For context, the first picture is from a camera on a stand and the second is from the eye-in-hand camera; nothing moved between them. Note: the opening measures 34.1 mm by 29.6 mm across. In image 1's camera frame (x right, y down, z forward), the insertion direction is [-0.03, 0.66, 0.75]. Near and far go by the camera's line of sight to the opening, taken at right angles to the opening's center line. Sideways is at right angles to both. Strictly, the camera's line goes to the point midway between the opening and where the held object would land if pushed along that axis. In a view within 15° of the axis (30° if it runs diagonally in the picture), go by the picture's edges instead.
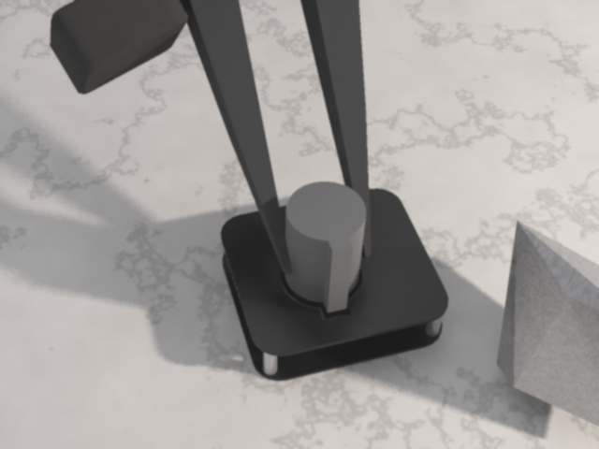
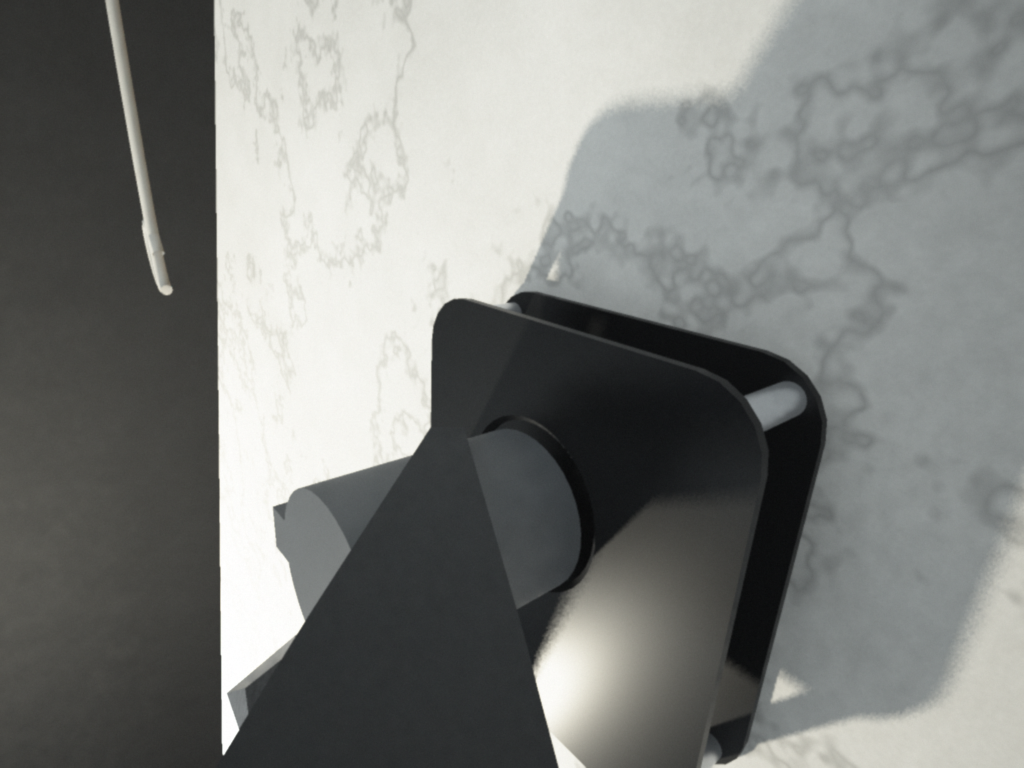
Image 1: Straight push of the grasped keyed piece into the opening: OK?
Yes. It's lined up and straight, so push it straight in.
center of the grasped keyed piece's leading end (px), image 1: (321, 272)
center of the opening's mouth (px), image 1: (320, 275)
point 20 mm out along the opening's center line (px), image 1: (323, 241)
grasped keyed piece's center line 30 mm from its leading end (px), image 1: (325, 219)
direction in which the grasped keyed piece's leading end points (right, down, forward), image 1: [-0.03, 0.66, 0.75]
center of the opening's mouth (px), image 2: (526, 503)
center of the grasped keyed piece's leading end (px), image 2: (520, 508)
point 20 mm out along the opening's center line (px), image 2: (429, 544)
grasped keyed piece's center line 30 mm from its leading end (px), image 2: (359, 575)
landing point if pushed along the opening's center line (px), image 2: (527, 505)
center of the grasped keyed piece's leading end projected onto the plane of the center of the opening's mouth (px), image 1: (321, 274)
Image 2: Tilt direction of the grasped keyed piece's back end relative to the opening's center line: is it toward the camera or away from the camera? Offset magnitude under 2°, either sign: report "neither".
neither
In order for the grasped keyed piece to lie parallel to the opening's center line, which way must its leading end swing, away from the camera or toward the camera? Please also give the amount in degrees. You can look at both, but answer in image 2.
0°
